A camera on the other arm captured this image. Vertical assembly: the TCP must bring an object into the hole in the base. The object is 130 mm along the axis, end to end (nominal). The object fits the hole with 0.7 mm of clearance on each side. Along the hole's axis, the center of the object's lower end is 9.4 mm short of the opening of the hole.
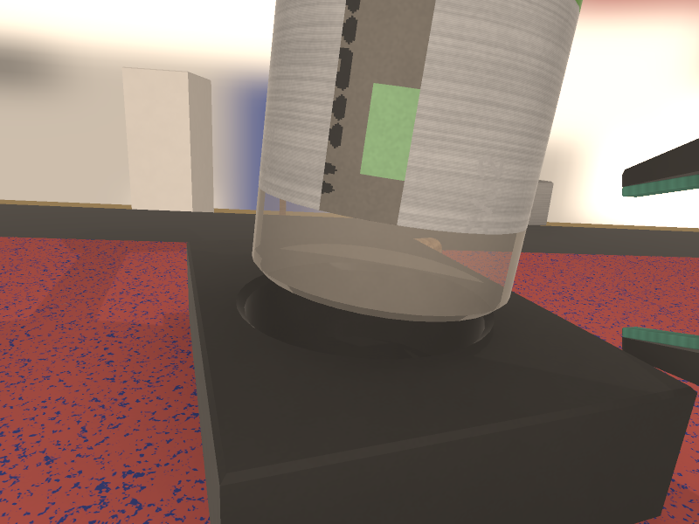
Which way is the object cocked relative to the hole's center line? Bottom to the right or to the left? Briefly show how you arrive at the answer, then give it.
Bottom at (378, 274)
50 mm back along its center line: (416, 51)
If it were straight, that would be at (397, 48)
The difference has a component of 19.6 px to the right
At about 4.75 px/mm, that's 19.6 / 4.75 = 4.1 mm
Its upper end leans asin(4.1 / 50) = 5° that way, so its bottom points to the left
So: Left
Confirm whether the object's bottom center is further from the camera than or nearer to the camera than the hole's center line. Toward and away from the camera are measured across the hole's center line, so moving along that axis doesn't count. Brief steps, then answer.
Bottom at (378, 274), hole at (364, 298)
Gap along the axis ≈ 9.4 mm
Pushed straight in, it lands at (375, 311)
Its miss has a component of 11.4 px nearer to the camera
Scale that way ≈ 1.45 px/mm
Offset = 11.4 / 1.45 = 7.9 mm
So: Nearer
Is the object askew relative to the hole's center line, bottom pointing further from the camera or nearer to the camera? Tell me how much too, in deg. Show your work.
Bottom at (378, 274)
50 mm back along its center line: (416, 51)
If it were straight, that would be at (397, 48)
The difference has a component of 1.1 px further from the camera
At about 0.69 px/mm, that's 1.1 / 0.69 = 1.6 mm
Its upper end leans asin(1.6 / 50) = 2° that way, so its bottom points nearer to the camera
So: Nearer, 2°
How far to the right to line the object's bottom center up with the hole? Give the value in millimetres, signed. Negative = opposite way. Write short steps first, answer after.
Bottom at (378, 274), hole at (364, 298)
Gap along the axis ≈ 9.4 mm
Pushed straight in, it lands at (375, 311)
Its miss has a component of 12.0 px to the right
Scale that way ≈ 3.96 px/mm
Offset = 12.0 / 3.96 = 3.0 mm
So: -3.0
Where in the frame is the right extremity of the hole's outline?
(483, 308)
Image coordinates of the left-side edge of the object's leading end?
(263, 256)
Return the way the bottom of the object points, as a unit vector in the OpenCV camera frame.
[-0.14, 0.96, 0.26]
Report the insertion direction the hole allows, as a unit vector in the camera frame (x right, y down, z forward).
[-0.06, 0.96, 0.29]
